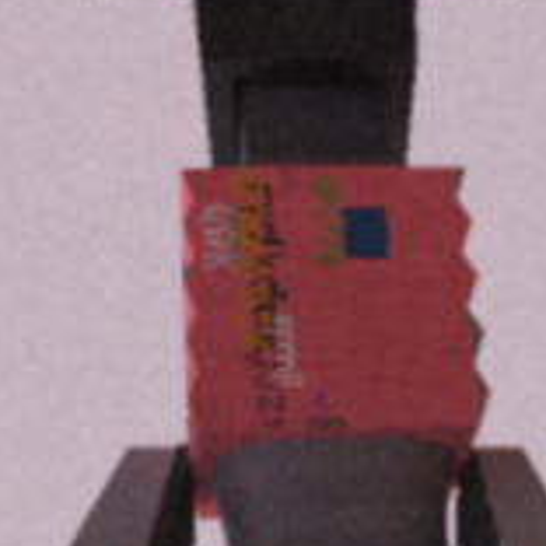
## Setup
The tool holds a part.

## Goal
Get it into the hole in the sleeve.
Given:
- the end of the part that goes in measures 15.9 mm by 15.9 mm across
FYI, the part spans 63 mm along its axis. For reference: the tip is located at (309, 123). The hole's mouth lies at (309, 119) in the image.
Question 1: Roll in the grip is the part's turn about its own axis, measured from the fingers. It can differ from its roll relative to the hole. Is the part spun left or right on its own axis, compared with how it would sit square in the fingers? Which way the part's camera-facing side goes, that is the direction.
right

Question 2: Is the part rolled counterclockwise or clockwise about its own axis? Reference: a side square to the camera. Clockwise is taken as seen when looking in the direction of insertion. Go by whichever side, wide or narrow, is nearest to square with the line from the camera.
clockwise

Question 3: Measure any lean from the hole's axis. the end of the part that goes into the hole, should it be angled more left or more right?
right

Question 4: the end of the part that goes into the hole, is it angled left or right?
left

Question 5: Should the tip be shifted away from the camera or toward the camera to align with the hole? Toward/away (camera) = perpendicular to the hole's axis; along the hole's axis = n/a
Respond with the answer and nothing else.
away

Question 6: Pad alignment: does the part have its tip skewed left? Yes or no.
yes

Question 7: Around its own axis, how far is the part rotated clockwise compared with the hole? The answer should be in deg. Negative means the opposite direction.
3.7
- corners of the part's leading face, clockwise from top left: (246, 85), (379, 85), (366, 157), (242, 158)
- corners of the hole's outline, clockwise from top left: (237, 80), (380, 78), (374, 155), (243, 157)
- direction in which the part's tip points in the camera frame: [-0.07, -0.92, 0.39]
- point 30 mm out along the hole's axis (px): (315, 348)
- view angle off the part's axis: 56.3°
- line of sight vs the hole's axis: 56.8°
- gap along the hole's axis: 2.0 mm
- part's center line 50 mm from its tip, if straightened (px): (320, 529)
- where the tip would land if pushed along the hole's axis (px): (308, 108)
